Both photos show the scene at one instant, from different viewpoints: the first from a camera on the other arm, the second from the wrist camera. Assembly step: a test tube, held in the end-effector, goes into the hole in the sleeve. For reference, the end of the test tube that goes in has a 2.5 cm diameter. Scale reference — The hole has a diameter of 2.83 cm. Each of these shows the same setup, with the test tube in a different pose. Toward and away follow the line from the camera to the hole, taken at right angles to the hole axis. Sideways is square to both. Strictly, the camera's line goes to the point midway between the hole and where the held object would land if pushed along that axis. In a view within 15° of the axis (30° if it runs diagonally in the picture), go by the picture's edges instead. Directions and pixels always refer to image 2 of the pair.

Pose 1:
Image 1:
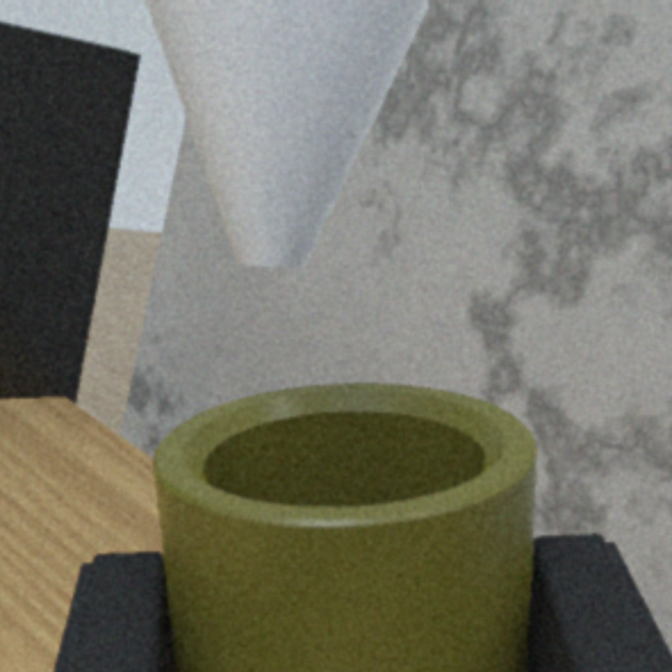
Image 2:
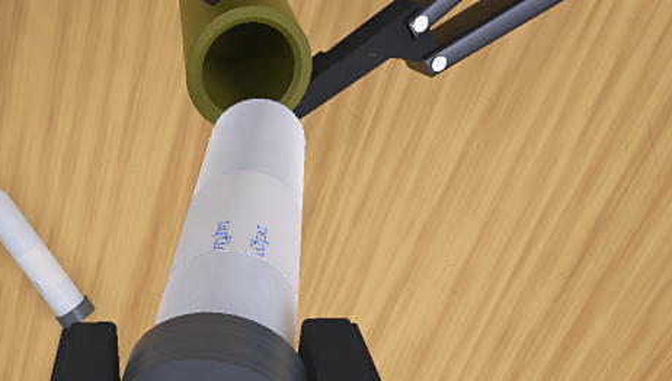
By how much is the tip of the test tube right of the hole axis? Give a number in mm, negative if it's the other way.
1
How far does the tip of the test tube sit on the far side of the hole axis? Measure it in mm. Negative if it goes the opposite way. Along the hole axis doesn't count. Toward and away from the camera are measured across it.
6

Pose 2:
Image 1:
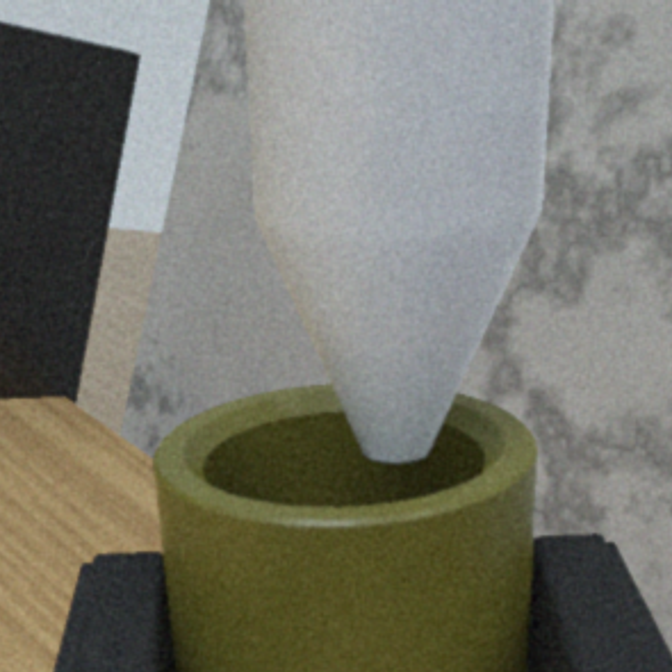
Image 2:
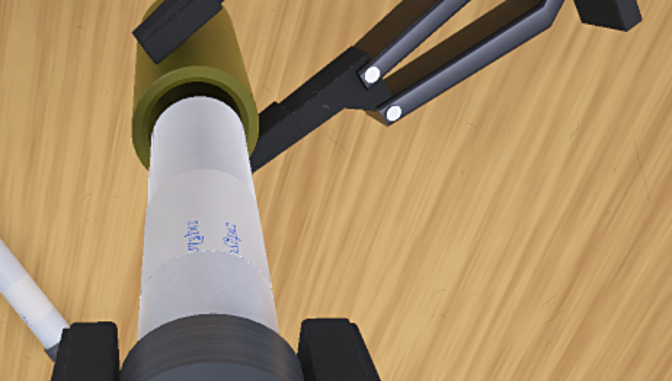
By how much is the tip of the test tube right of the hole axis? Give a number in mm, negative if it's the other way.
1
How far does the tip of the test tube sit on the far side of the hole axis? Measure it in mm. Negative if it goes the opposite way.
-6

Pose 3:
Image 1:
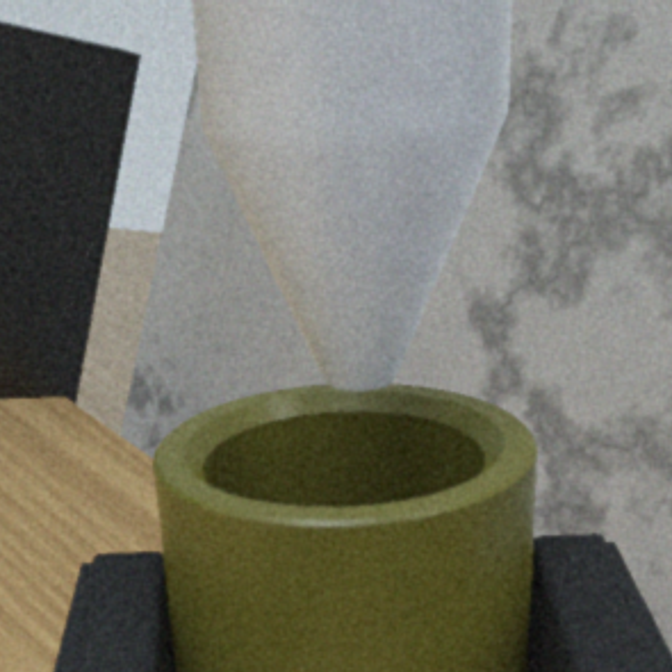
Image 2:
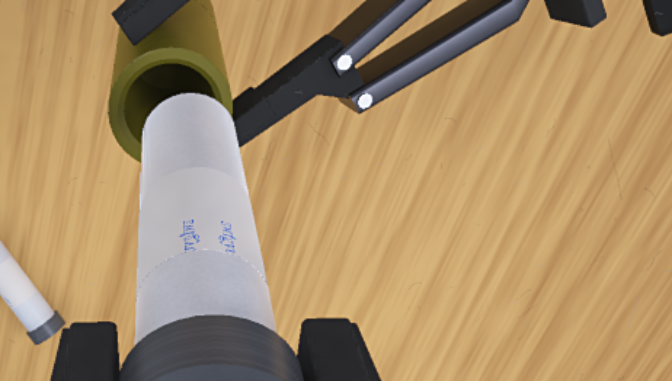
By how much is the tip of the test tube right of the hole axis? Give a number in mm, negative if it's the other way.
5
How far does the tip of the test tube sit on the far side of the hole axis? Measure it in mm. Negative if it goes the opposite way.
-5

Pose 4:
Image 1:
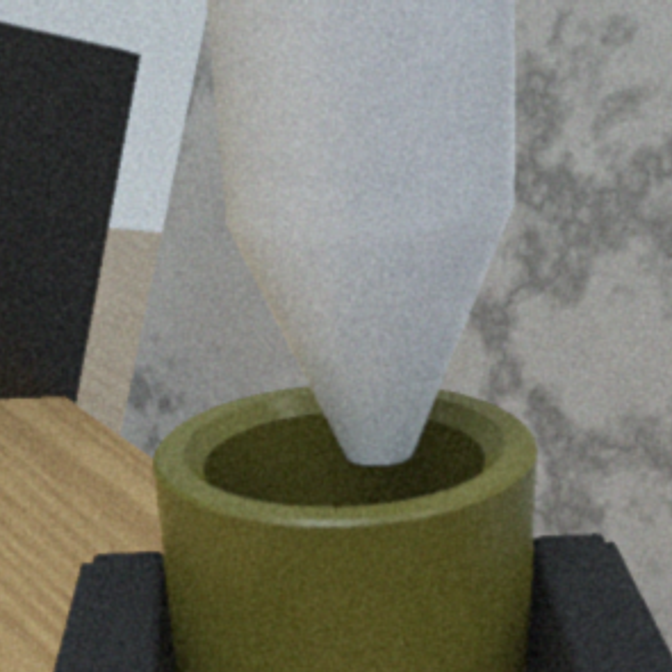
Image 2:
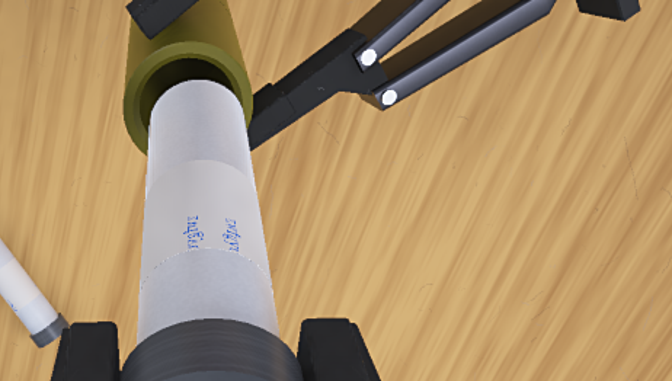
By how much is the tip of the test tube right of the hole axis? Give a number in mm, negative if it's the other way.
3
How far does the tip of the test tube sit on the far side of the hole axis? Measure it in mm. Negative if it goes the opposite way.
-5

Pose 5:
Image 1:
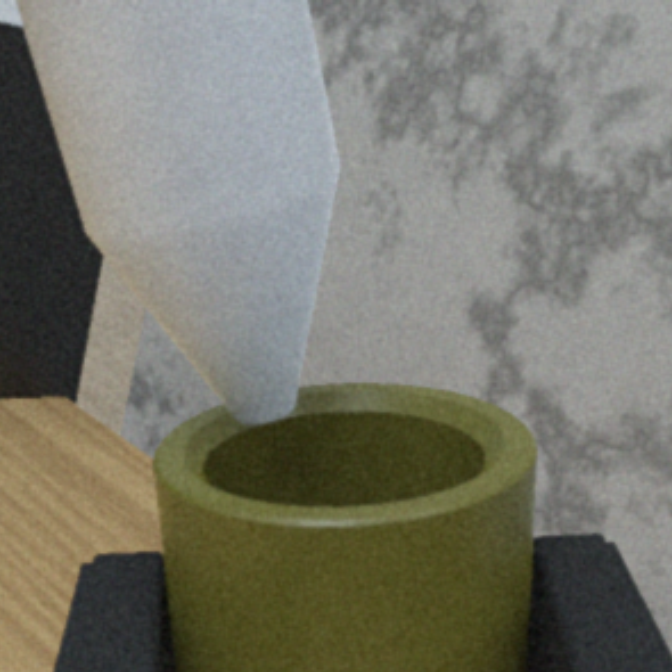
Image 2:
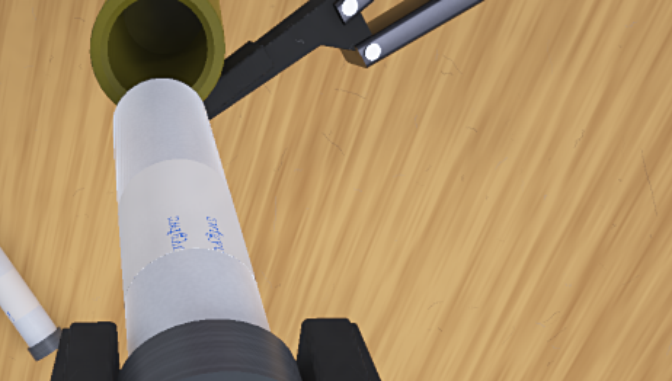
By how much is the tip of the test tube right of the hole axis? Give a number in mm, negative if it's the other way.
-1
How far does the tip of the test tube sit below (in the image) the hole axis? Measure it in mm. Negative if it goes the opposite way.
10

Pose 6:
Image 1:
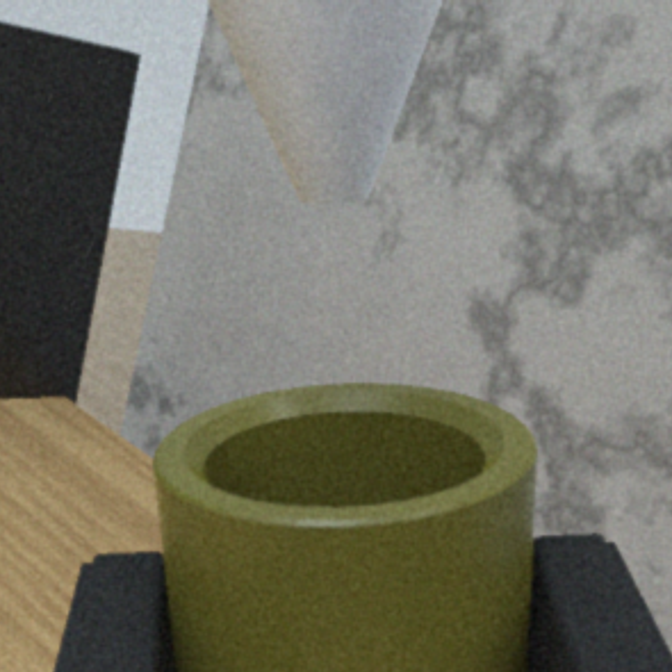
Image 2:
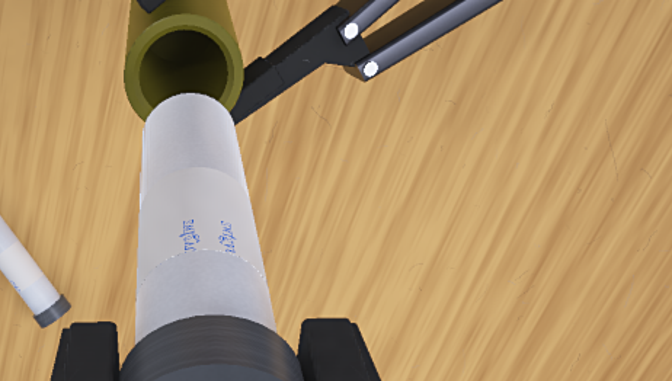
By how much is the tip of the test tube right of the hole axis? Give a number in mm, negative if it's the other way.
0
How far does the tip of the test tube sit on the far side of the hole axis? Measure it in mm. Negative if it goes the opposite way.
0
